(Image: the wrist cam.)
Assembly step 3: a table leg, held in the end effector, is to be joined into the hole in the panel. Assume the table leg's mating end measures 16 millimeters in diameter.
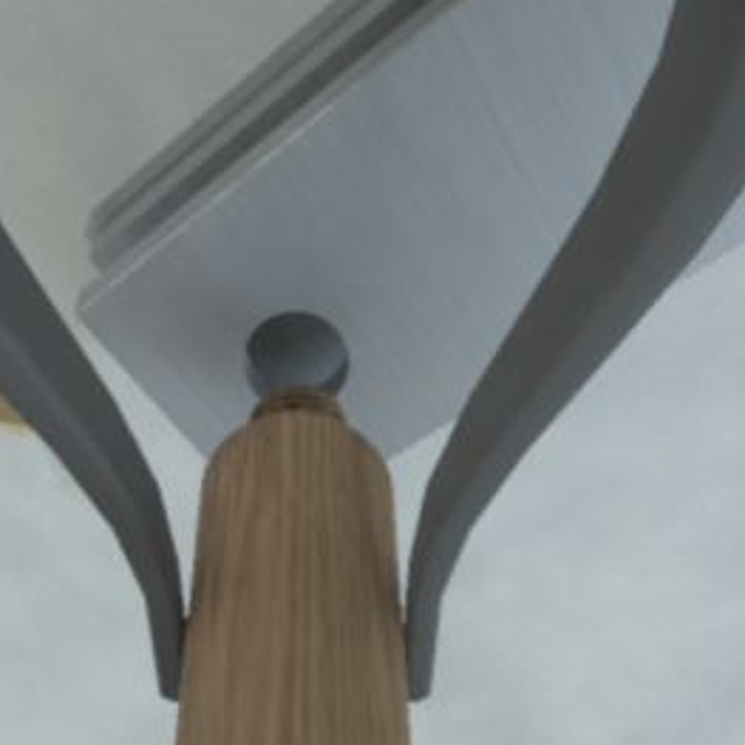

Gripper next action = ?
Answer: Move the table leg 0.5 mm left and 4.4 mm toward the camera. Then push it straight in.
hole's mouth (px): (296,364)
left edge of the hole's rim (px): (242,362)
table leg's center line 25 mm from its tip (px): (296,530)
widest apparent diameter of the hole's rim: 106 px
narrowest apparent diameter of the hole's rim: 101 px
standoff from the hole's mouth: 11.1 mm
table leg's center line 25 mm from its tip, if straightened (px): (296,529)
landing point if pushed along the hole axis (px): (298,390)
